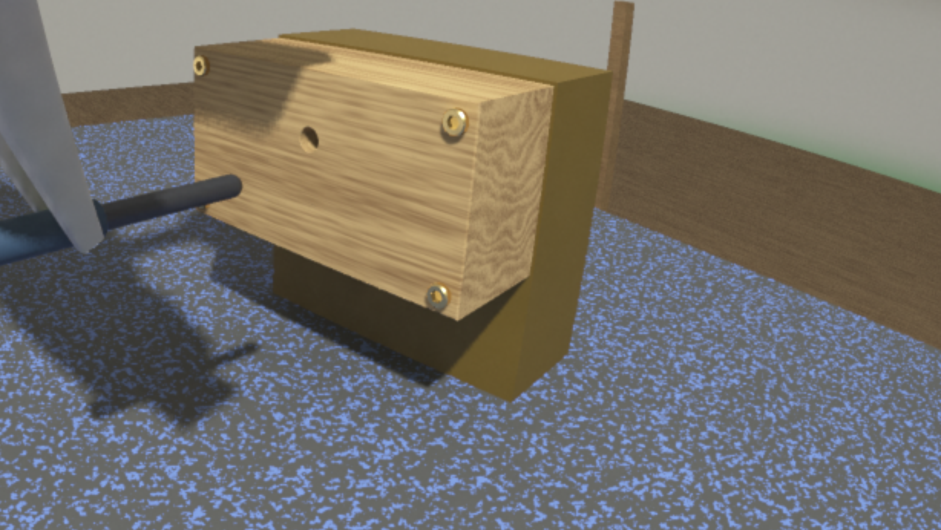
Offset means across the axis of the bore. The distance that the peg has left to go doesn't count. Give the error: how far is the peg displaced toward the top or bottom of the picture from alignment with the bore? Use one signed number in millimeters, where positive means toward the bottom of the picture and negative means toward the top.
+6 mm
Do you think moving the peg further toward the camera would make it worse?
Yes
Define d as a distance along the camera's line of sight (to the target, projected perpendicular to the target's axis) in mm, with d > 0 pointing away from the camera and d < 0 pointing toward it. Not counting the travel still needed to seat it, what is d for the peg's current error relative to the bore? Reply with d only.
-17
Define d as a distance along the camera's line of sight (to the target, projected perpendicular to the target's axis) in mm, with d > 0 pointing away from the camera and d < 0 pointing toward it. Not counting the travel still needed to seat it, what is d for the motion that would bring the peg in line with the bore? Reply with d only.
17
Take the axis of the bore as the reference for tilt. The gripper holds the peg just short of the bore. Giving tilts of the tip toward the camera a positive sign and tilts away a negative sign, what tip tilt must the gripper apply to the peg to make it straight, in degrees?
-2°
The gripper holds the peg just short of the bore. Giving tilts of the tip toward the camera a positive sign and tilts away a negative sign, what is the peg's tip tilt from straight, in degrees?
+2°
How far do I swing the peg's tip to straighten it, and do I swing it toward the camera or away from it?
2°, away from the camera
